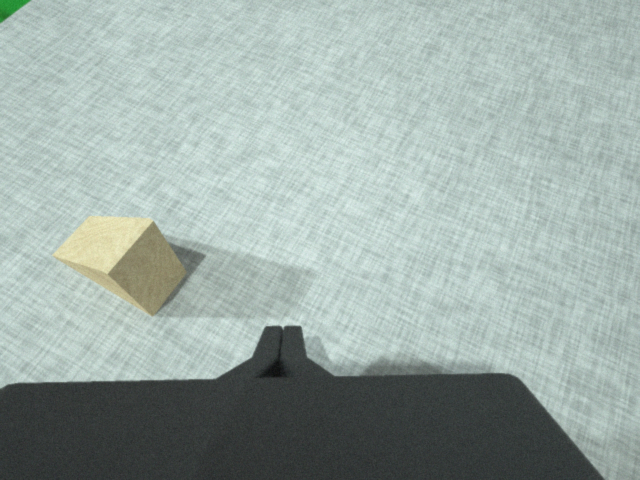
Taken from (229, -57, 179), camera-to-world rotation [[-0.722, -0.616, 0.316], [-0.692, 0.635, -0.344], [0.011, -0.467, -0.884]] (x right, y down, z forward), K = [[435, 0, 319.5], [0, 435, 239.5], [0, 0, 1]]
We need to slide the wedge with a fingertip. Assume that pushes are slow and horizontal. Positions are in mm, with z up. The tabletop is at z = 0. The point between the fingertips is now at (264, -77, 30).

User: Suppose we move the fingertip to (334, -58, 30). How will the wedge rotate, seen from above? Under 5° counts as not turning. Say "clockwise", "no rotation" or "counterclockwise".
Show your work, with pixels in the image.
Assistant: The push goes from (283, 344) to (119, 251).
In the image, it goes mostly left.
The center of mass is at (121, 258). Projected to the push's height, it's at (106, 242).
The push's line passes through the center of mass.
Pushing left, through the center of mass, slides it with almost no turn.
Answer: no rotation

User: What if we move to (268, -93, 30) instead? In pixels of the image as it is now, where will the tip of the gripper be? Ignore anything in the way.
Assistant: (307, 303)

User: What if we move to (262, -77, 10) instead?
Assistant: (290, 361)

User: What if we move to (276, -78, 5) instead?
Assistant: (267, 337)

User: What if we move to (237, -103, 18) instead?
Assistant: (386, 352)

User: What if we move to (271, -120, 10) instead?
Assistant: (346, 270)

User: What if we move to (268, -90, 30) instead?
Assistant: (301, 308)
